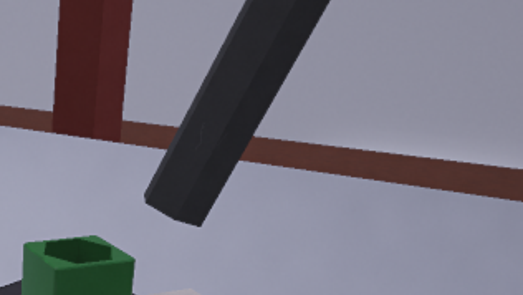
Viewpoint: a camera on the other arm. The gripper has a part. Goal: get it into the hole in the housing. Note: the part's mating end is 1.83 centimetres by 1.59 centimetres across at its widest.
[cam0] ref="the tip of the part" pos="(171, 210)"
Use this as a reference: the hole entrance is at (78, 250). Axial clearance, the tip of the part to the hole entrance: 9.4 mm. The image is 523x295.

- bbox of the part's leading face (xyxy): [143, 195, 200, 226]
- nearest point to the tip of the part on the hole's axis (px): (80, 217)
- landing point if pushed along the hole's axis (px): (167, 242)
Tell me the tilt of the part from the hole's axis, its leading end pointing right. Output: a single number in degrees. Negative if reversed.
-21
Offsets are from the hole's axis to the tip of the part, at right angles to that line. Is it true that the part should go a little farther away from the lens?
No
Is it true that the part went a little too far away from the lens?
Yes
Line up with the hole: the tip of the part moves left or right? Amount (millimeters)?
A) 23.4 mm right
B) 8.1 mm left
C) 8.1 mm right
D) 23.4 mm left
D
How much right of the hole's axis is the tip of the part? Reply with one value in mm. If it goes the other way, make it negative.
23.4
